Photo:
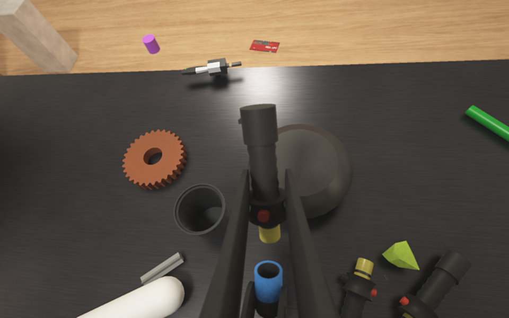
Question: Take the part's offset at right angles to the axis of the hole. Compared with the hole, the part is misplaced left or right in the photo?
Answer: Right

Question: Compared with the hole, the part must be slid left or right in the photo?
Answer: Left

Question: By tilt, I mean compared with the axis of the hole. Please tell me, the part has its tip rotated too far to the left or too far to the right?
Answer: Too far to the right.

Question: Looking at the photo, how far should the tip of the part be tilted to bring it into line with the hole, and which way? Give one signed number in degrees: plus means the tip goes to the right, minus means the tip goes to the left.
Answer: -4°

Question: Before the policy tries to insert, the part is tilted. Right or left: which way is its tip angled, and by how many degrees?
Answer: Right, 4 degrees

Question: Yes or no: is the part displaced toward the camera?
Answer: No
